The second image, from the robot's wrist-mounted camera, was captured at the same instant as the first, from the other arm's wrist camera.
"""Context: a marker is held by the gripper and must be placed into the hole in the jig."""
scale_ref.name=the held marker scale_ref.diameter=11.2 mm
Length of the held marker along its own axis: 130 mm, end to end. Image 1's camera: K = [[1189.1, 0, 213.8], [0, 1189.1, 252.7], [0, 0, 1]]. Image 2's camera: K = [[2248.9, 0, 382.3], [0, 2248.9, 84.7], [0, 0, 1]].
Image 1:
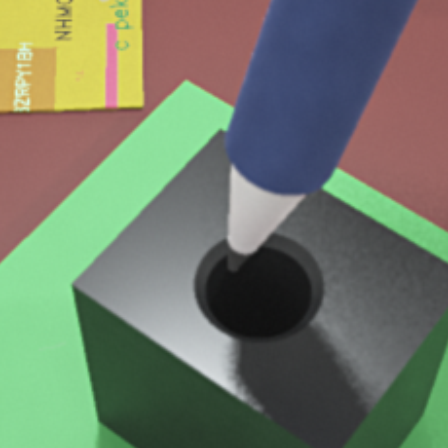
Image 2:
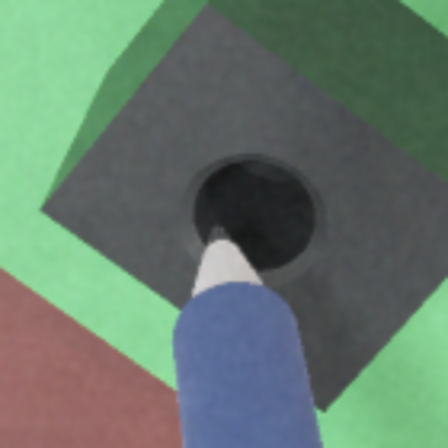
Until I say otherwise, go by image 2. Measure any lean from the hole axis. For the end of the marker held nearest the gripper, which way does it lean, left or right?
right
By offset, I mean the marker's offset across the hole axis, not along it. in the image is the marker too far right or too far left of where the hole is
too far left
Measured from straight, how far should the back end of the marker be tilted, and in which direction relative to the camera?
3°, away from the camera
